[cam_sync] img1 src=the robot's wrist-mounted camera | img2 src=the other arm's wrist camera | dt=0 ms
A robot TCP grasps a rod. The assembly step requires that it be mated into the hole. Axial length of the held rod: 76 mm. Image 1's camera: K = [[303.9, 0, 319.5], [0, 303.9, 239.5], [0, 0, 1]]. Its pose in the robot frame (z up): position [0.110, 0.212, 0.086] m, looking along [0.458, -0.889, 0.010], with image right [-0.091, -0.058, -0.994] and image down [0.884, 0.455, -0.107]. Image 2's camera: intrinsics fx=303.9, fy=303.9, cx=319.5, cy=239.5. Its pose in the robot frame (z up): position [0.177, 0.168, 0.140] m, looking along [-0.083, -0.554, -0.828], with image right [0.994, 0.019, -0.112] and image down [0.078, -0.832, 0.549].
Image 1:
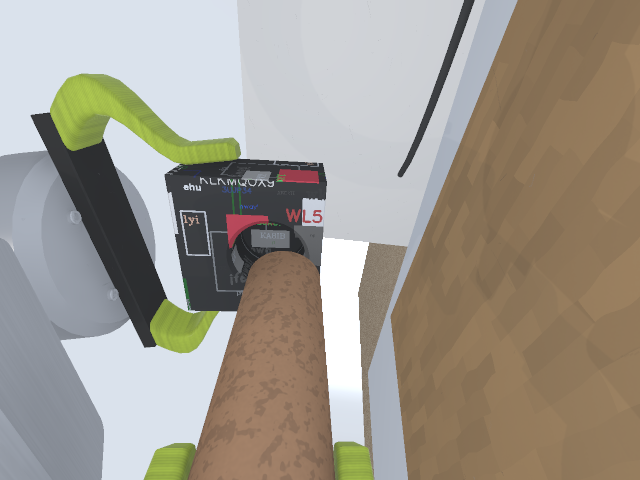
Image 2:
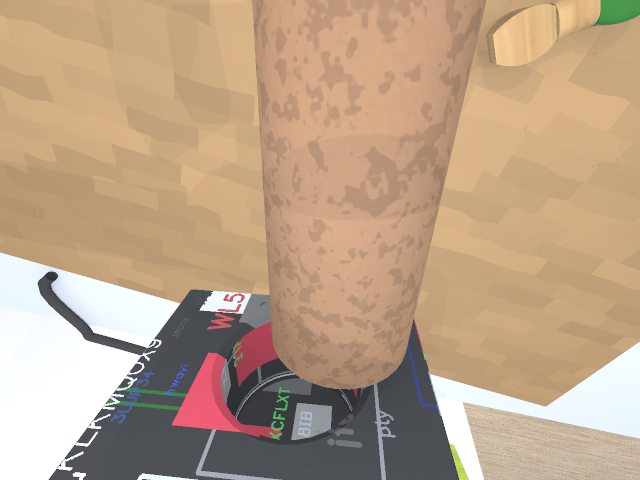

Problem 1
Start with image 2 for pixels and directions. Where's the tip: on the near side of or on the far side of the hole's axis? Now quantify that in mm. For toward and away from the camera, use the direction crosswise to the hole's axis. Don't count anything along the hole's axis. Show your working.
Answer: Image 2: tip at x=338, y=336, hole at x=294, y=361
Image 1: tip at x=284, y=279, hole at x=268, y=258
Let g be the gap along the axis, d the offset away from image 2's camera, and s the offset to the right in image 2
s ≈ 8.7 mm
In image 2 it looks 4.3 mm out along the axis: 0.65 g + 0.76 d - 0.08 s = 4.3
In image 1 it looks 7.6 mm across the axis (right is positive): 0.97 d + 0.25 s = 7.6
Solving: g = 1.1 mm, d = 5.6 mm
=> 5.6 mm to the far side

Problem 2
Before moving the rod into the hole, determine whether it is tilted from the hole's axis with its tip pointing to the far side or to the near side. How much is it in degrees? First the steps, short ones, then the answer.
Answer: Tip at x=338, y=336
50 mm back along its center line: x=360, y=56
If it were straight, that would be at x=360, y=56
The difference has a component of 0.0 px to the near side
At about 0.9 px/mm, that's 0.0 / 0.9 = 0.0 mm
Its tail end leans asin(0.0 / 50) = 0° that way
=> 0°

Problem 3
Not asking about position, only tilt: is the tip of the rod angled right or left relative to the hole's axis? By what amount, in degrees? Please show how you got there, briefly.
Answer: Tip at x=338, y=336
50 mm back along its center line: x=360, y=56
If it were straight, that would be at x=360, y=56
The difference has a component of 0.0 px left
At about 7.62 px/mm, that's 0.0 / 7.62 = 0.0 mm
Its tail end leans asin(0.0 / 50) = 0° that way
=> 0°
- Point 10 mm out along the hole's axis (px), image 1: x=265, y=273
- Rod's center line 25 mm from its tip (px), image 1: x=279, y=326
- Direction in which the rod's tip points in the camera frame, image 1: [-0.04, -0.46, 0.89]
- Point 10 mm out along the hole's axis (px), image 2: x=293, y=322
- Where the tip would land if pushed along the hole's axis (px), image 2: x=337, y=340
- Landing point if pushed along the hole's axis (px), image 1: x=284, y=277
